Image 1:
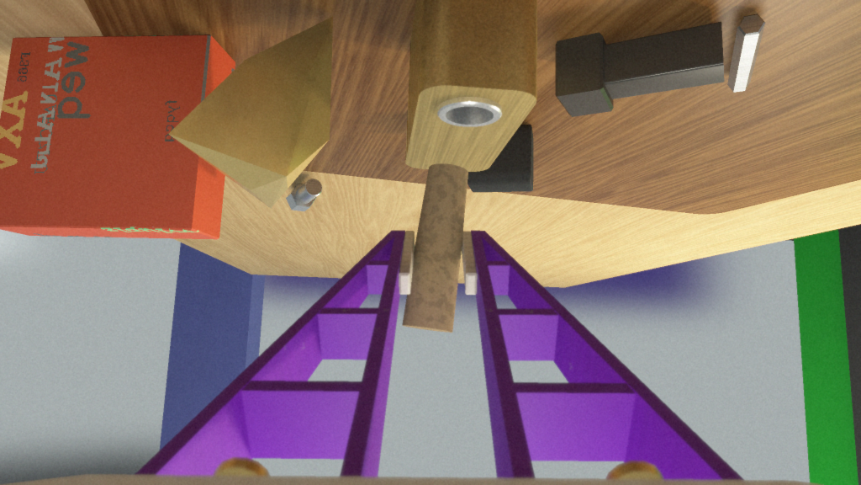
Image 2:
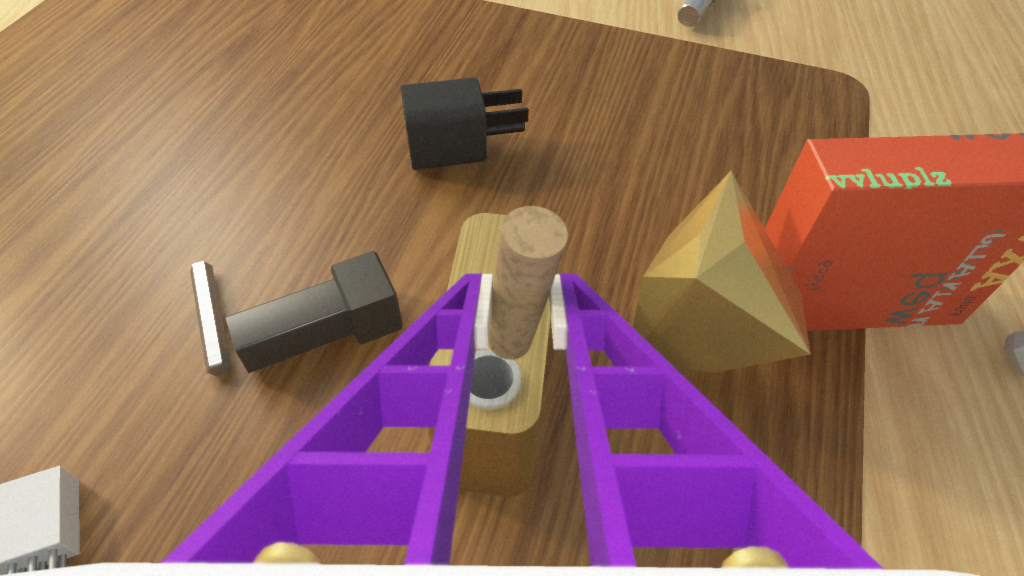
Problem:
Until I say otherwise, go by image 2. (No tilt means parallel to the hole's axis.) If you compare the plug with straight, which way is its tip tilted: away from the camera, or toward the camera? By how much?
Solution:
Away from the camera, 2 degrees
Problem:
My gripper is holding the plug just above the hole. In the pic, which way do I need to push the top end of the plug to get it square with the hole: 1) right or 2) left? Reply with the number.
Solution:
2
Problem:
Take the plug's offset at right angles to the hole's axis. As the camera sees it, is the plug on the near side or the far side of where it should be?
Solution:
the far side
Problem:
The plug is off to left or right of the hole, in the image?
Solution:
Right
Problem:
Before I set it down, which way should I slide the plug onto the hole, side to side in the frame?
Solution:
Left
